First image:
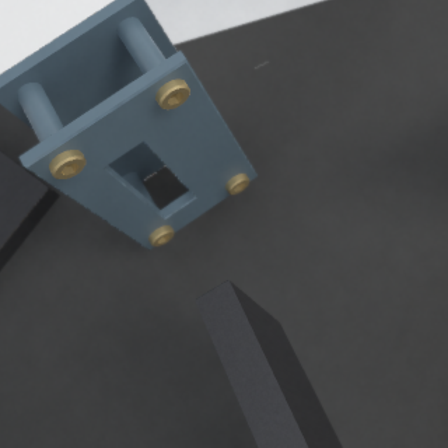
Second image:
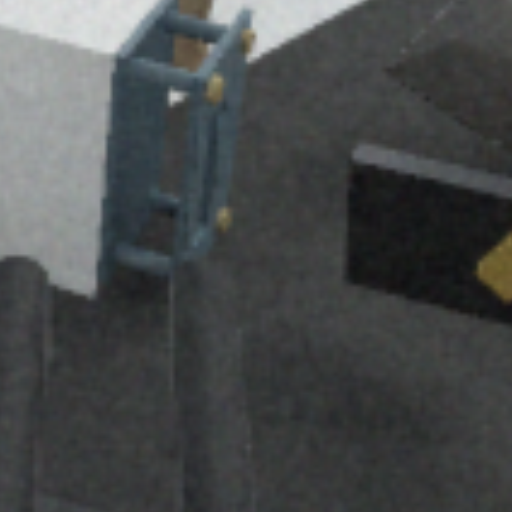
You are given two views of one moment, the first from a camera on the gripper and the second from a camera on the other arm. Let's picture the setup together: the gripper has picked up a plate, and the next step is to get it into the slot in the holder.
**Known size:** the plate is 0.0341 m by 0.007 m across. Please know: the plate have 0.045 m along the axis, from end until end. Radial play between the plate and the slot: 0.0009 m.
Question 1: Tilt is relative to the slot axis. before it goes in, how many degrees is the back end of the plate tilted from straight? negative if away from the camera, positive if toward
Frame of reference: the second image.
+8°

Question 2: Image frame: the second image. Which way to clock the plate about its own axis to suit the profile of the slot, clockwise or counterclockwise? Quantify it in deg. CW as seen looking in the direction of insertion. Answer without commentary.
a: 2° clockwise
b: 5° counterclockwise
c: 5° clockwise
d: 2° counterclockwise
a

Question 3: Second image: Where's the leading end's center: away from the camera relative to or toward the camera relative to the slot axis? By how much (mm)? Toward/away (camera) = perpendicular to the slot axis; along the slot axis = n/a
away, 1.7 mm

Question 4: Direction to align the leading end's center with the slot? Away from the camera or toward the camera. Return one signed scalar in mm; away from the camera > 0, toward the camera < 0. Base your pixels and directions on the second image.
-1.7

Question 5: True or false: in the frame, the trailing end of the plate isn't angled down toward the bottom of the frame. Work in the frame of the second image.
True

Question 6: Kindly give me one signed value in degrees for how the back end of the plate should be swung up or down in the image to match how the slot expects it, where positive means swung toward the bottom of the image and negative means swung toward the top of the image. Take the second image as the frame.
+3°
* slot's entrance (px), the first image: (155, 184)
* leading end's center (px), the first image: (241, 311)
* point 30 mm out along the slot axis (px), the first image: (224, 301)
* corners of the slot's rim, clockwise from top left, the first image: (104, 167), (143, 142), (195, 197), (165, 218)
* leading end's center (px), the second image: (352, 213)
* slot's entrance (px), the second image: (209, 174)
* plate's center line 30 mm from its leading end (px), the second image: (480, 246)
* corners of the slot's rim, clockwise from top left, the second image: (224, 99), (207, 226), (195, 247), (211, 118)
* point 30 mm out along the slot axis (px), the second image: (335, 211)
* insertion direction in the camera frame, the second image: [-0.92, -0.29, 0.25]
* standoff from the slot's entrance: 33.5 mm
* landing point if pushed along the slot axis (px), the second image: (211, 172)
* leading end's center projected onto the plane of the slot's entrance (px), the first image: (162, 181)

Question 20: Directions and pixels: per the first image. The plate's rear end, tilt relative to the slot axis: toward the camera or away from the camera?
toward

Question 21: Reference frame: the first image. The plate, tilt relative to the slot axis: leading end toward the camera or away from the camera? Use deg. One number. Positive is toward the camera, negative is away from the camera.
-6

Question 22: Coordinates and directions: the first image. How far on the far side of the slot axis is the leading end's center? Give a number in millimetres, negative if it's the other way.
0.4
